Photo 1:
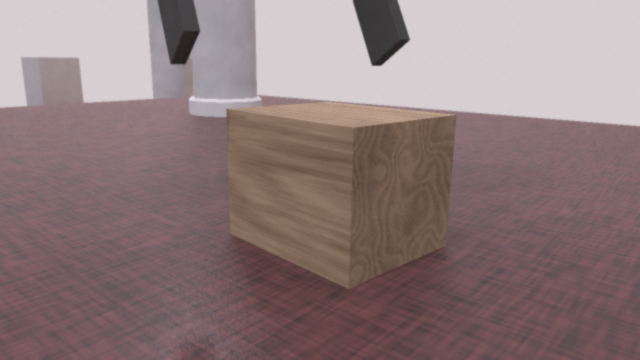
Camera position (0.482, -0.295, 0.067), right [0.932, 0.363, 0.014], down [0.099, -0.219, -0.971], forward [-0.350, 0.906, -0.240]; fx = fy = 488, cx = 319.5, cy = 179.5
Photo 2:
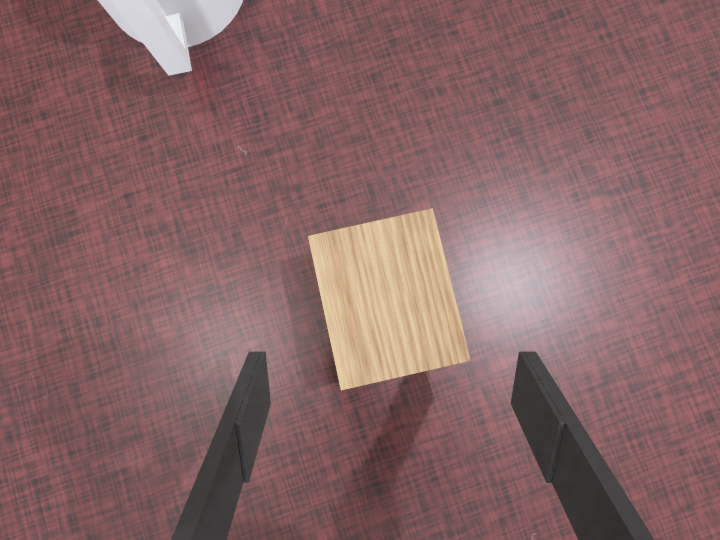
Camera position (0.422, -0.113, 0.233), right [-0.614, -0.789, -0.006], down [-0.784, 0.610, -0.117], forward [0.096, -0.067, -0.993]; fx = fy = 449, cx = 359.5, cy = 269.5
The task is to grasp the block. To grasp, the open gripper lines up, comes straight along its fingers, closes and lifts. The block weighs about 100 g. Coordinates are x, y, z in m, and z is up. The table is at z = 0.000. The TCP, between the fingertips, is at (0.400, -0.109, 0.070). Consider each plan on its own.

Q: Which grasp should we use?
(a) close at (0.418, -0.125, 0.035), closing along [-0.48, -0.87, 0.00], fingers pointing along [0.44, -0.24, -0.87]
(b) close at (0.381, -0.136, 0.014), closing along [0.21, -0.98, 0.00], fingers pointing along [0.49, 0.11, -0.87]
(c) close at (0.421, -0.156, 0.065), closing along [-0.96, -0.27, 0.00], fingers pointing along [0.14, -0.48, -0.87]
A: (a)

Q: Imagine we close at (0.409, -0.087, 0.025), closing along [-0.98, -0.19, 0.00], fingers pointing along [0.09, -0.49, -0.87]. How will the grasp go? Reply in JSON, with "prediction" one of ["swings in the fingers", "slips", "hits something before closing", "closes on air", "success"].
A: {"prediction": "slips"}

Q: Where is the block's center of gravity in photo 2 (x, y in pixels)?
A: (384, 300)

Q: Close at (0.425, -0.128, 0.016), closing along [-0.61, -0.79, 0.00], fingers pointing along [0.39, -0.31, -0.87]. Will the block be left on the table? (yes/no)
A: no

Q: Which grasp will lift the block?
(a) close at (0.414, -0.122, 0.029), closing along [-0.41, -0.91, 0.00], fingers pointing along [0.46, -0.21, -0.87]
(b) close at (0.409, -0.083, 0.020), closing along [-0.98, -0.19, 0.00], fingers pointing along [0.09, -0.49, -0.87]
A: (a)

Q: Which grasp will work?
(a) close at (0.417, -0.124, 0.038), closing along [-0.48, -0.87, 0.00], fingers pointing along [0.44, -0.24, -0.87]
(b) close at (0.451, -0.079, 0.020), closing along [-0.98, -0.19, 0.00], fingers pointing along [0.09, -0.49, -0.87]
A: (a)

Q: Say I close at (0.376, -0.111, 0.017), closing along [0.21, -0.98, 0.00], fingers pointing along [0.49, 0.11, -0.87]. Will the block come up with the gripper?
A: No

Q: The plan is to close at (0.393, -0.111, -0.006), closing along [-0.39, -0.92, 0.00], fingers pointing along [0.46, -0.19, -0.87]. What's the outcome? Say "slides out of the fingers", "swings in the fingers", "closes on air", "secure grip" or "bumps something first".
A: bumps something first
